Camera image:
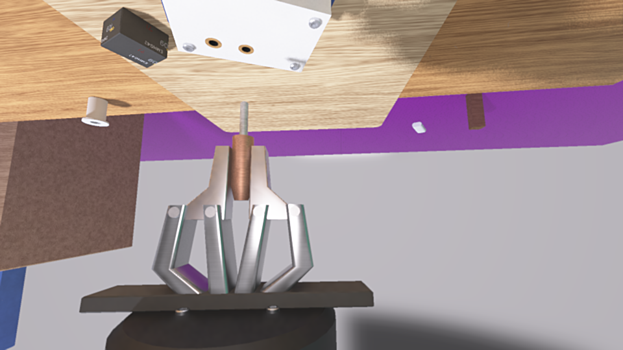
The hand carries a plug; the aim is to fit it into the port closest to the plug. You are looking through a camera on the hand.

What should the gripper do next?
It's lined up and straight, so guide it straight in.
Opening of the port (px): (246, 49)
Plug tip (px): (244, 102)
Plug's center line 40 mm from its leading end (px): (241, 182)
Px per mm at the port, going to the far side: 1.2
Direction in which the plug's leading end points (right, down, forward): [-0.01, -0.99, 0.14]
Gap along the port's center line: 2.83 cm
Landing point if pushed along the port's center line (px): (246, 49)
